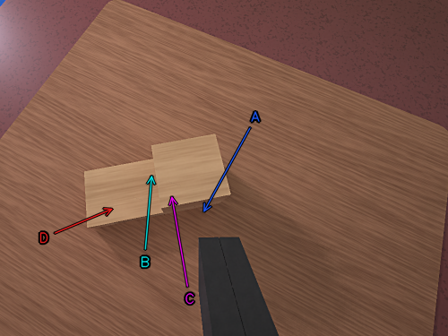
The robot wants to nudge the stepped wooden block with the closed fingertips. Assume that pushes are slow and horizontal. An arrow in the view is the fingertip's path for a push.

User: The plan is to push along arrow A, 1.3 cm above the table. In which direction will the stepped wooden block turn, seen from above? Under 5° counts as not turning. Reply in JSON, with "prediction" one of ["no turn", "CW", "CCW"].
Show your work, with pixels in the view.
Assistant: The push goes from (250, 127) to (204, 211).
In the view, it goes mostly down.
The center of mass is at (168, 181).
The push's line passes right of the center of mass.
Pushing down, right of the center of mass, turns it clockwise.
Answer: {"prediction": "CW"}
